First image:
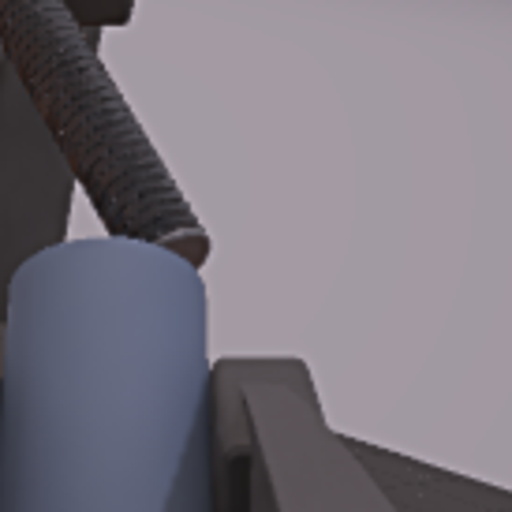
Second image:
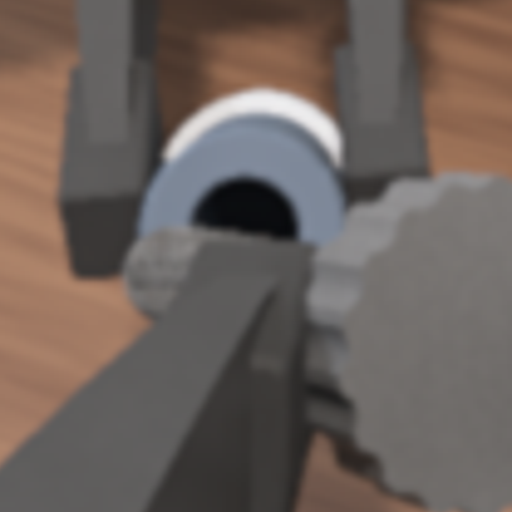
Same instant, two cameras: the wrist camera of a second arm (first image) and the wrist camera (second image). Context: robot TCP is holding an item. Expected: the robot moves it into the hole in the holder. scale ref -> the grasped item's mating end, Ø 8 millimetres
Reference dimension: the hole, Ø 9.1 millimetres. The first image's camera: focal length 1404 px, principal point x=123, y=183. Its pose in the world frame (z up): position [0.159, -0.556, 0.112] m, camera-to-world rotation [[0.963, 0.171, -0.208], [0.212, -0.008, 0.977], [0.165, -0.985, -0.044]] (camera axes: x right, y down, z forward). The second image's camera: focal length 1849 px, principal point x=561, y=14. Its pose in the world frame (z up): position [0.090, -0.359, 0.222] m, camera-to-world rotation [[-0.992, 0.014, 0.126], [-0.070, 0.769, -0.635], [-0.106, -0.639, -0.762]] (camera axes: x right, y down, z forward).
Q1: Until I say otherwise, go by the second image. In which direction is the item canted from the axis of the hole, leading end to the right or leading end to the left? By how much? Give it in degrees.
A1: Left, 25°

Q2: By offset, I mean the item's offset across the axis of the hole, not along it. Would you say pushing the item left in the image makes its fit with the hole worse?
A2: Yes

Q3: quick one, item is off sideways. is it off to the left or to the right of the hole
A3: to the left

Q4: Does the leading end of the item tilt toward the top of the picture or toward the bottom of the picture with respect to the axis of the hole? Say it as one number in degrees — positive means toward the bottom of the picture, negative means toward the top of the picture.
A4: 2

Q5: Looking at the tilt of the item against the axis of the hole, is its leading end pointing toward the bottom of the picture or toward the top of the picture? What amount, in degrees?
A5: Down, 2°

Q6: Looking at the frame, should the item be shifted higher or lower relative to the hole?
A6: Higher

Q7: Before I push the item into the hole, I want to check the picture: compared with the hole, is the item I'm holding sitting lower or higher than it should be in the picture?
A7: lower
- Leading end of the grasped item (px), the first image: x=174, y=262
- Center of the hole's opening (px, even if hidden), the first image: x=107, y=292
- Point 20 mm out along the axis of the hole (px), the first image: x=111, y=115
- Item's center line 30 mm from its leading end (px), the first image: x=43, y=41
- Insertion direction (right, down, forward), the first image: [-0.01, 0.78, -0.62]
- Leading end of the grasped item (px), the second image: x=170, y=274
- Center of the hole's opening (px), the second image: x=244, y=230
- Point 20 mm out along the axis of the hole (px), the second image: x=232, y=261
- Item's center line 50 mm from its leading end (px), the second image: x=492, y=347
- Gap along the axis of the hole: 4.9 mm
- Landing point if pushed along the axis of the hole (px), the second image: x=174, y=267
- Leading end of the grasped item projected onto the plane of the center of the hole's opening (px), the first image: x=174, y=309
